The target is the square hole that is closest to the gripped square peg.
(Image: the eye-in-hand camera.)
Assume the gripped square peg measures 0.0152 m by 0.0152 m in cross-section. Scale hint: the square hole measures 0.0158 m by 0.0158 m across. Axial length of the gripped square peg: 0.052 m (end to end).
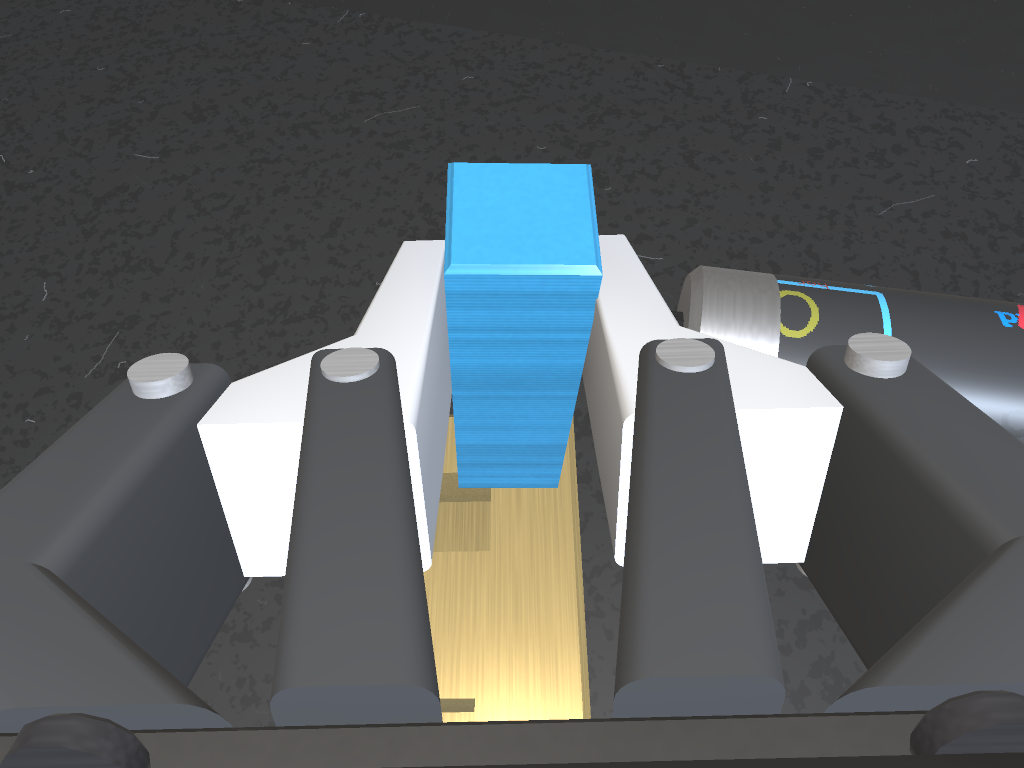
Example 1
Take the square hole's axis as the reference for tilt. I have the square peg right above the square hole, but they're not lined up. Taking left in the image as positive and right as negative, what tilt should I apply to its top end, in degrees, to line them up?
3°
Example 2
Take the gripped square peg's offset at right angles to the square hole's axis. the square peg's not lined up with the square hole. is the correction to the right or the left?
to the left
